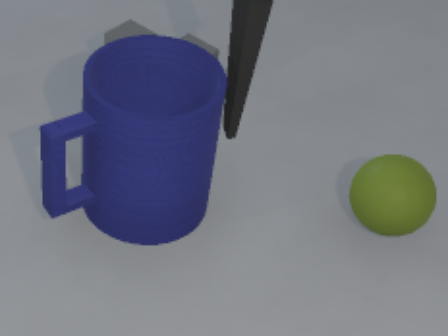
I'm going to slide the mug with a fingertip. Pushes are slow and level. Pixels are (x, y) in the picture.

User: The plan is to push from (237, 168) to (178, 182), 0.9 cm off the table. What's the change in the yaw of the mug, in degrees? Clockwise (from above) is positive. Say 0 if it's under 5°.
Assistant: 0
